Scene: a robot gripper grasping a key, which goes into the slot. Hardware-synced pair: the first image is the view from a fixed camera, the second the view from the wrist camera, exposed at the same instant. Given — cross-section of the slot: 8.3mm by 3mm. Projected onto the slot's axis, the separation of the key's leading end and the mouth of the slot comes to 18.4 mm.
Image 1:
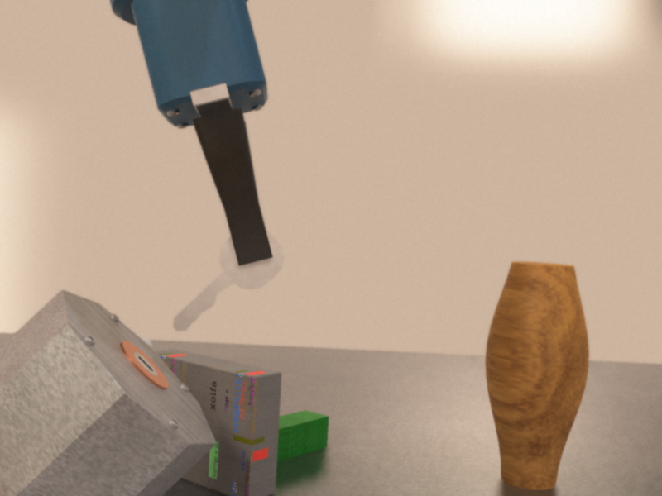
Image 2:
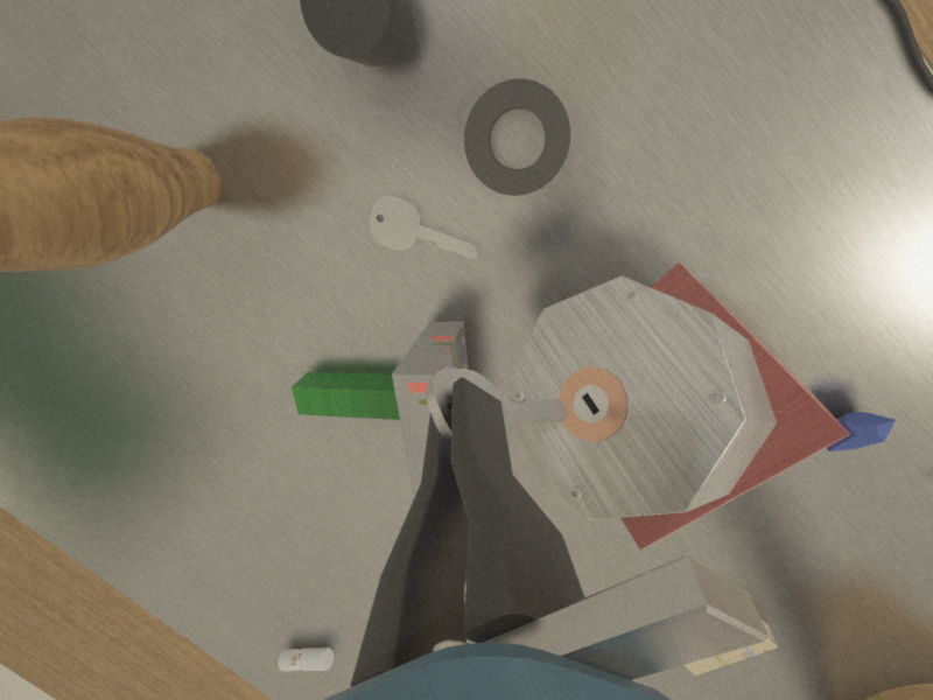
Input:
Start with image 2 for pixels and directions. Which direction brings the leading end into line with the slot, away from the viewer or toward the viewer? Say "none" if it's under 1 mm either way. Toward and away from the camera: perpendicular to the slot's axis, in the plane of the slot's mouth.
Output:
none
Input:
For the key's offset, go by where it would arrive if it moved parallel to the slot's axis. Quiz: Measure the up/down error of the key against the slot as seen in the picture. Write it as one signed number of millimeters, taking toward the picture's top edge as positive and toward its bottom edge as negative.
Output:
-2.7 mm
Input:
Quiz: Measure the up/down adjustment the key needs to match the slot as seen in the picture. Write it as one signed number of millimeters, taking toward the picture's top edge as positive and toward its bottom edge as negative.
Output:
+2.7 mm
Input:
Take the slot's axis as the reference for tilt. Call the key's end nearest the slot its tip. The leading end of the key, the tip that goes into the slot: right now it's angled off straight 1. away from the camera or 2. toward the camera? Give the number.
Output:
2
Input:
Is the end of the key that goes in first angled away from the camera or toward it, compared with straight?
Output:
toward
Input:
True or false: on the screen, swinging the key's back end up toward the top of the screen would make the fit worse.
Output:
False
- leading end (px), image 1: [175, 329]
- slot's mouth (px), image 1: [145, 363]
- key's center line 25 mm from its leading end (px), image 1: [219, 287]
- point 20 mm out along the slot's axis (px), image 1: [180, 330]
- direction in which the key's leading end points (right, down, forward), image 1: [-0.71, 0.68, -0.14]
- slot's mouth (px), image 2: [590, 403]
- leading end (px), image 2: [564, 409]
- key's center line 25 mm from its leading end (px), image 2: [516, 409]
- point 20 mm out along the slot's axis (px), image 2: [563, 400]
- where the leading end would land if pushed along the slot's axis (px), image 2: [589, 411]
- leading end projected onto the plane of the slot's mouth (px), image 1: [142, 359]
